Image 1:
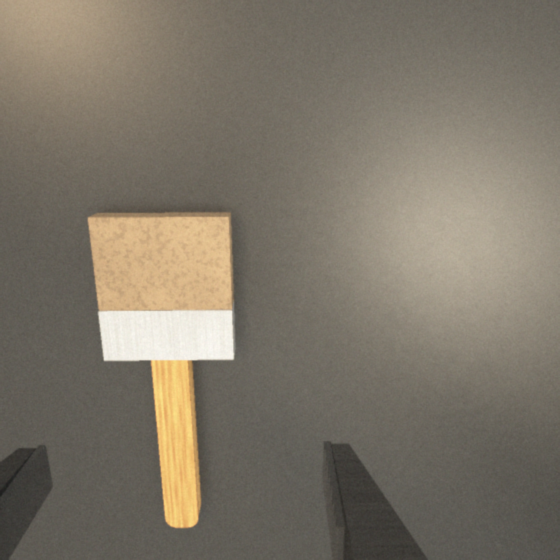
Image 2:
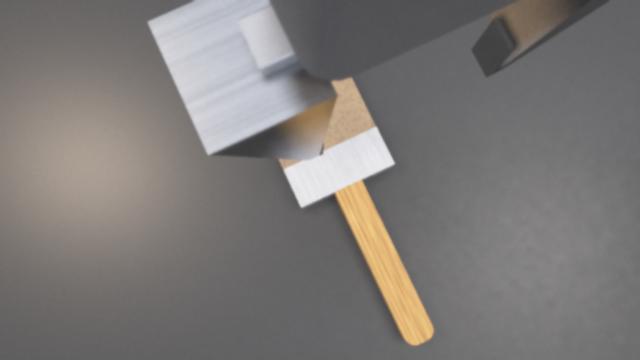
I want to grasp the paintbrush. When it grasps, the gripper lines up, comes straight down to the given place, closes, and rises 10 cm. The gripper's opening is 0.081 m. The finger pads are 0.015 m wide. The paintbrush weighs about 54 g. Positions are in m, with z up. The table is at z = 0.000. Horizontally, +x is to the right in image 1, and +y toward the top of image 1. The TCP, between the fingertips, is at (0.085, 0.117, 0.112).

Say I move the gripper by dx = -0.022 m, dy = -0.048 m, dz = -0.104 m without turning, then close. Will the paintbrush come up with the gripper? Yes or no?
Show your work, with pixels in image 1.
Open fingertips: (104, 413) and (259, 411)
Their height above the table: 0.008 m
Way in: clear.
The fingers overlap it by 0.004 m from their tips.
Width at the pads: 0.017 m
Once gripped, the pads press on it head-on.
Weight: about 54 g
Center of mass: (170, 343), 0.039 m horizontally from the middle of where it's gripped
The pads can hold that.
Answer: Yes

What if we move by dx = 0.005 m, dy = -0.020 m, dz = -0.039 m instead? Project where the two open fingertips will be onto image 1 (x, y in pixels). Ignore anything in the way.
(114, 443) and (326, 440)

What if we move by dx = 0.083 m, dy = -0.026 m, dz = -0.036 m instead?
(316, 459) and (527, 456)
